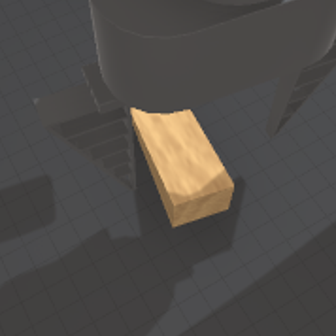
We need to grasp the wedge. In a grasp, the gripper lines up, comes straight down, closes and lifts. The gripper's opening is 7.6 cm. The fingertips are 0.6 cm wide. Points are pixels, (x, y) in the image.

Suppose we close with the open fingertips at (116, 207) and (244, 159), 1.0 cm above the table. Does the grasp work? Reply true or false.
true
